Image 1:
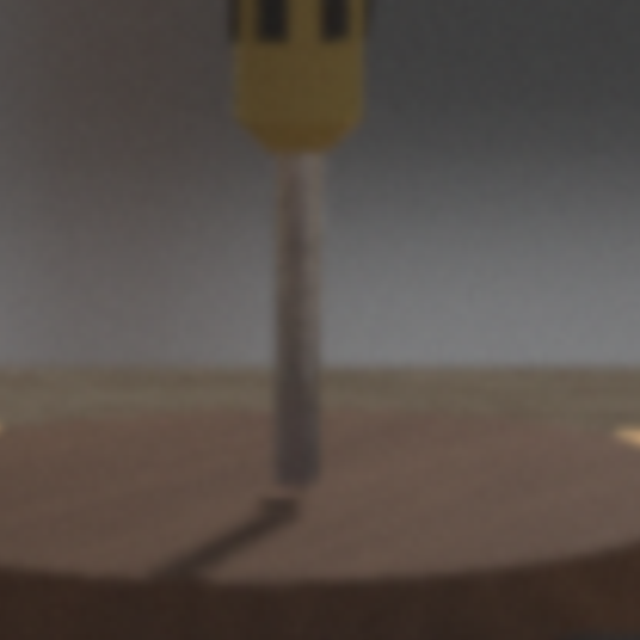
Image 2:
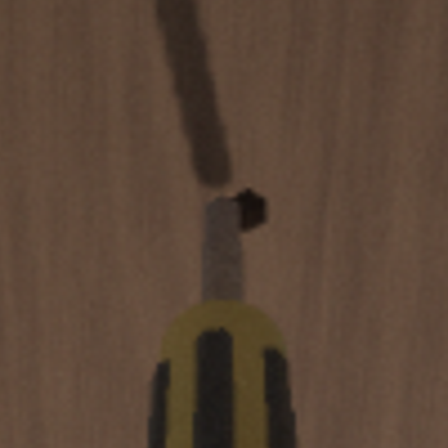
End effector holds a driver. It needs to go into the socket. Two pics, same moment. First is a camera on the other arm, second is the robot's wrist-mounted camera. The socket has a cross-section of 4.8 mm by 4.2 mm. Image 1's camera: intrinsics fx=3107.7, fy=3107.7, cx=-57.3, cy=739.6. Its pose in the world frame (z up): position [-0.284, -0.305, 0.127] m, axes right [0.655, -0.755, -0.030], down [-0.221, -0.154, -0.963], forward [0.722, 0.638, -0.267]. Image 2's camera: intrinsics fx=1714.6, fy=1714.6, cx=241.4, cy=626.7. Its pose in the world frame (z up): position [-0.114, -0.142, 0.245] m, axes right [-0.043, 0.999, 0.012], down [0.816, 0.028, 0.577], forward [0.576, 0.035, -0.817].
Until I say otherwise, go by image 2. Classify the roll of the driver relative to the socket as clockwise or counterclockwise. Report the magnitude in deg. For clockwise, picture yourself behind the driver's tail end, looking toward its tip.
Hard to tell from this view: probably between 2° clockwise and 26° counterclockwise. I'd look again from closer, or from another side.
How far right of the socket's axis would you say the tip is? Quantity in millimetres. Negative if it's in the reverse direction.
-2.7
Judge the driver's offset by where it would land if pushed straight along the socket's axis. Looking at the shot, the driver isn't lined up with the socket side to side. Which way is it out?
Left
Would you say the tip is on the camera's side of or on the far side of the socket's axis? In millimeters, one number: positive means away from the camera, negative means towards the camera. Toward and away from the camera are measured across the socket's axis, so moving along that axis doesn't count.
-0.6
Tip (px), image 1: (297, 485)
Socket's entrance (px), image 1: (275, 503)
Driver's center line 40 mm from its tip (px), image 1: (299, 51)
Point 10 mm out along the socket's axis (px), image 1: (275, 398)
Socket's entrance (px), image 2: (247, 210)
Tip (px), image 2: (222, 213)
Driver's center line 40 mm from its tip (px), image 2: (223, 389)
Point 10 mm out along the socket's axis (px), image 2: (248, 246)
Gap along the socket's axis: 2.1 mm
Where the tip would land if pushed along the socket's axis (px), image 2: (222, 205)
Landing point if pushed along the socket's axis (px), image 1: (297, 506)
